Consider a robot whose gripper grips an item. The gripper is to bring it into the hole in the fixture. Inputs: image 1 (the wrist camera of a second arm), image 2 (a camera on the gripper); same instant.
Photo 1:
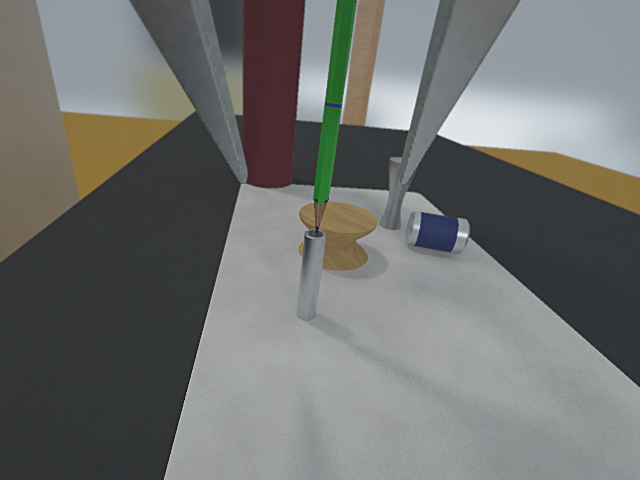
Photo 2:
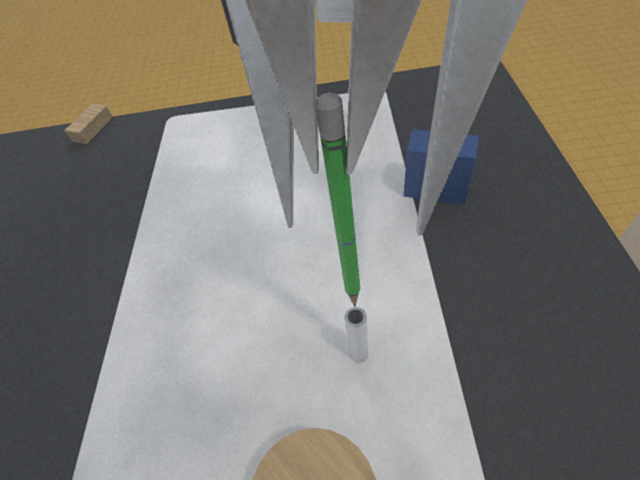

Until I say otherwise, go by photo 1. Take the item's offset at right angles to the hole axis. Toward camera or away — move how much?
4.5 mm away from the camera.
